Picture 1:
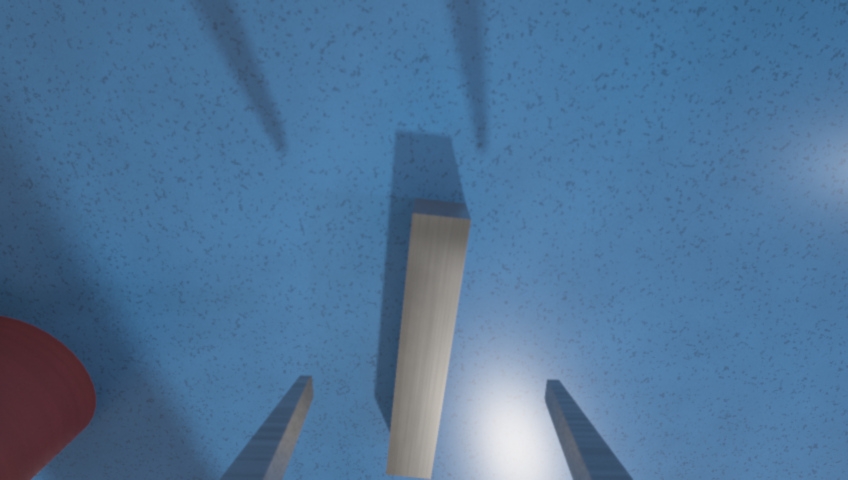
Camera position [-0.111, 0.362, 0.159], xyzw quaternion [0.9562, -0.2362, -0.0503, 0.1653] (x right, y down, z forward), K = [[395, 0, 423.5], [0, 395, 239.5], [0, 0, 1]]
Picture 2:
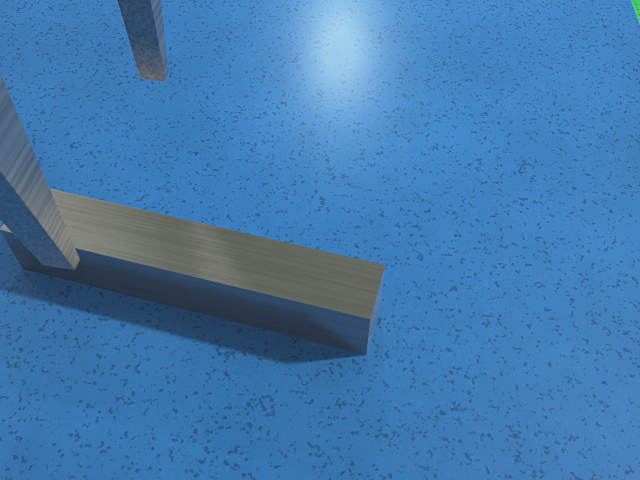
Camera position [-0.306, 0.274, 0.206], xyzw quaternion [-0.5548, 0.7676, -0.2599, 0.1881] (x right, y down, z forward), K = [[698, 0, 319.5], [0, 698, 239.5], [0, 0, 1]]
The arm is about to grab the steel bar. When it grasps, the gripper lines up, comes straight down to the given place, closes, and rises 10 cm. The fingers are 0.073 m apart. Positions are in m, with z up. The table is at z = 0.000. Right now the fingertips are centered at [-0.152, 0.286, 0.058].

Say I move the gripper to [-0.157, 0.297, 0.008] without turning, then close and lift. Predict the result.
It's held firmly, and lifts cleanly.

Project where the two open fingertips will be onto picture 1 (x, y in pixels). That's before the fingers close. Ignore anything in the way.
[321, 291] and [491, 293]

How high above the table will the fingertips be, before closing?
0.008 m
